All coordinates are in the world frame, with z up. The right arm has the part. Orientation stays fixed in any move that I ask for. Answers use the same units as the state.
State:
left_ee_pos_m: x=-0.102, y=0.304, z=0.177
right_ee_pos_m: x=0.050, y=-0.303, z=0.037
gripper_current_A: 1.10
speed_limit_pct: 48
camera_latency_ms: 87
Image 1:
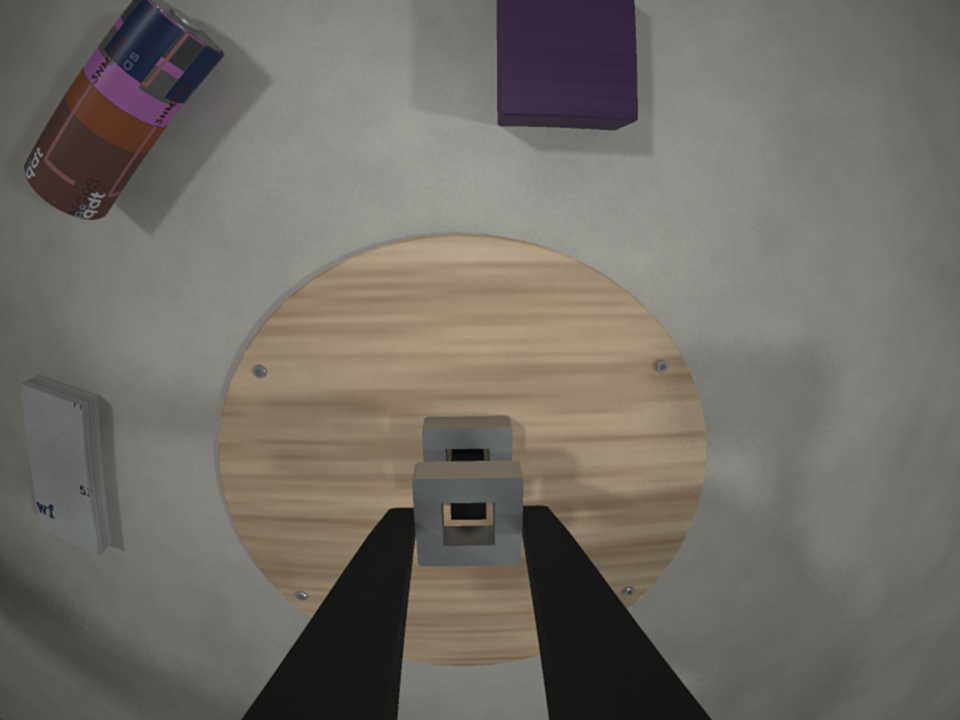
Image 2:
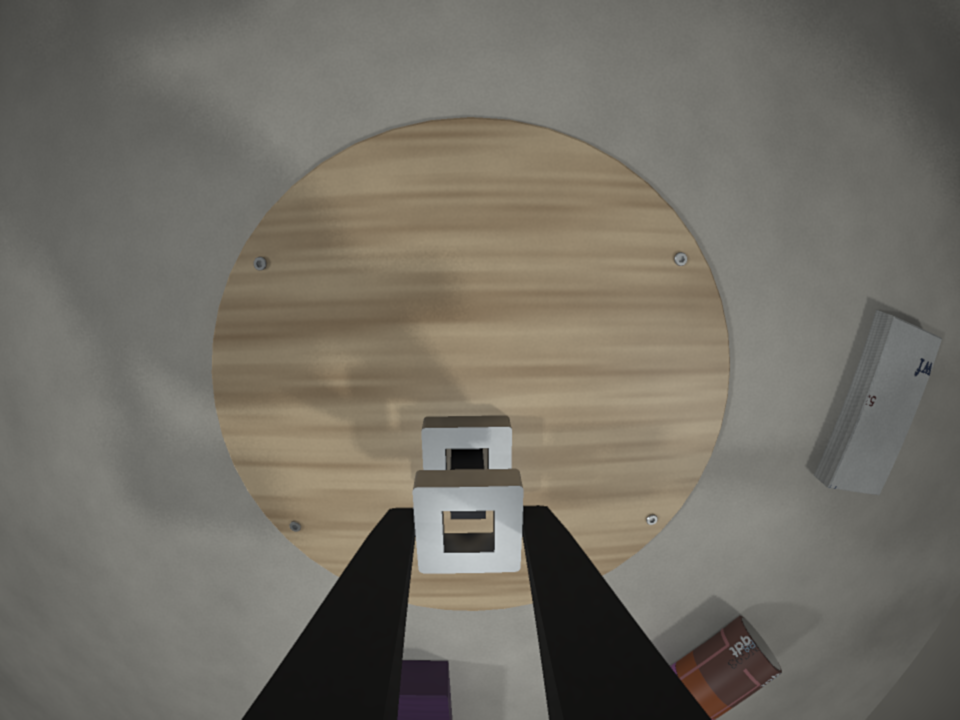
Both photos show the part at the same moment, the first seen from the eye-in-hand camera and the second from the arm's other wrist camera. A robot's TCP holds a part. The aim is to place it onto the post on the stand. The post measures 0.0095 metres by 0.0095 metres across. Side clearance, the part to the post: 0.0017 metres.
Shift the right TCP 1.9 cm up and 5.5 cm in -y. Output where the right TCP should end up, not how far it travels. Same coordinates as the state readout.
x=0.050, y=-0.358, z=0.056
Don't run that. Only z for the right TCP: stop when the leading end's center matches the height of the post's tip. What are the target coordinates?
x=0.050, y=-0.303, z=0.035
